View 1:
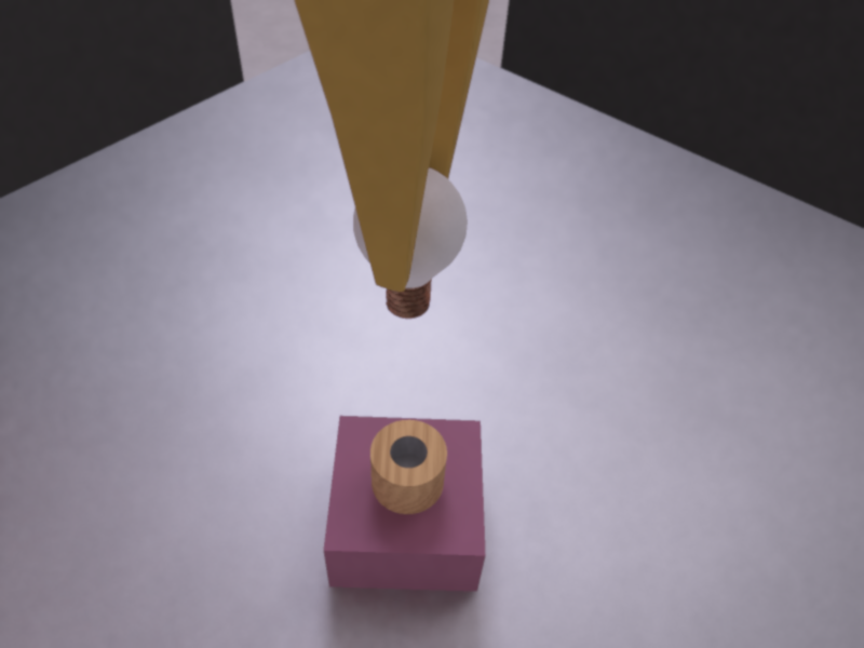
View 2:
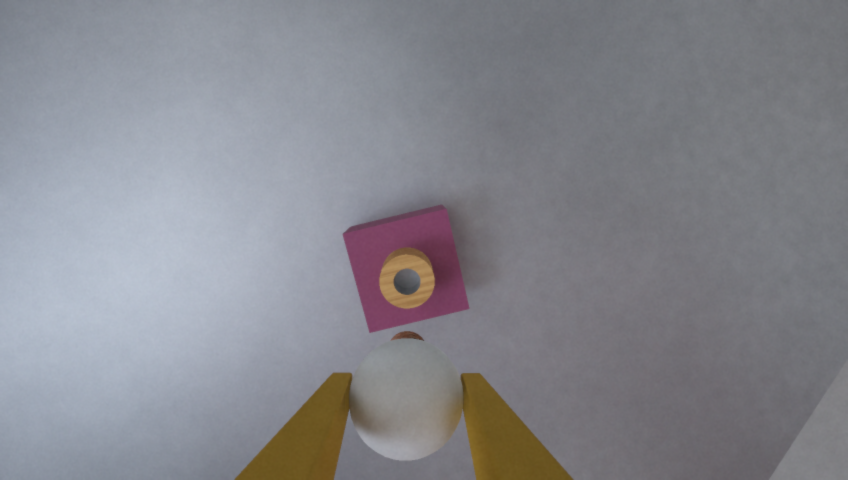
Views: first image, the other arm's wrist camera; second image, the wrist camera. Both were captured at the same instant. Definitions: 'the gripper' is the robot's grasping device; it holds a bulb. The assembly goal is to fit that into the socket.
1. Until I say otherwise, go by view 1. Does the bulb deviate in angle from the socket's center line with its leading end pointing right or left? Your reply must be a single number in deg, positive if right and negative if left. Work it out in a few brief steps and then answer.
Leading end at [408, 303]
10 mm back along its center line: [408, 276]
If it were straight, that would be at [408, 276]
The difference has a component of 0.0 px right
At about 3.94 px/mm, that's 0.0 / 3.94 = 0.0 mm
Its back end leans asin(0.0 / 10) = 0° that way
=> 0
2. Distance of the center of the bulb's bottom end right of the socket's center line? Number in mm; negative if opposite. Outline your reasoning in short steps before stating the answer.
Leading end at [408, 303], socket at [408, 451]
Gap along the axis ≈ 73.3 mm
Pushed straight in, it lands at [403, 451]
Its miss has a component of 4.8 px left
Scale that way ≈ 2.94 px/mm
Offset = 4.8 / 2.94 = 1.6 mm
=> -1.6
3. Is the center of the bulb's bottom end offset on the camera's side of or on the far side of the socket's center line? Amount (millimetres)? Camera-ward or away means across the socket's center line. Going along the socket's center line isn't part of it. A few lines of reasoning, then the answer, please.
View 1: leading end at [408, 303], socket at [408, 451]
View 2: leading end at [407, 348], socket at [407, 281]
Let g be the gap along the axis, d the offset away from view 1's camera, and s the offset to the right in view 1
s ≈ -1.6 mm
In view 1 it looks 38.5 mm out along the axis: 0.53 g + 0.85 d + 0.01 s = 38.5
In view 2 it looks 0.5 mm across the axis (right is positive): -0.96 d - 0.27 s = 0.5
Solving: g = 72.8 mm, d = -0.1 mm
=> 0.1 mm to the camera's side
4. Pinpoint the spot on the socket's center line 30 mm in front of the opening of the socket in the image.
[410, 399]
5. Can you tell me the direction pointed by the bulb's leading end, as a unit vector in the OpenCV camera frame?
[-0.04, 0.67, 0.74]
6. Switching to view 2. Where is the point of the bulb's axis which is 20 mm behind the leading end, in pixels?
[406, 380]
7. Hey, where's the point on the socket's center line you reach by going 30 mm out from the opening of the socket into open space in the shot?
[406, 300]
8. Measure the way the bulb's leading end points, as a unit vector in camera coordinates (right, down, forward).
[-0.03, -0.16, 0.99]
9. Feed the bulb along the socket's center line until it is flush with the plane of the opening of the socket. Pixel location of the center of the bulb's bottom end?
[408, 285]
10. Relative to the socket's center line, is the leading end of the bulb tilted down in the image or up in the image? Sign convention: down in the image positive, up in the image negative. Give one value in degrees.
0
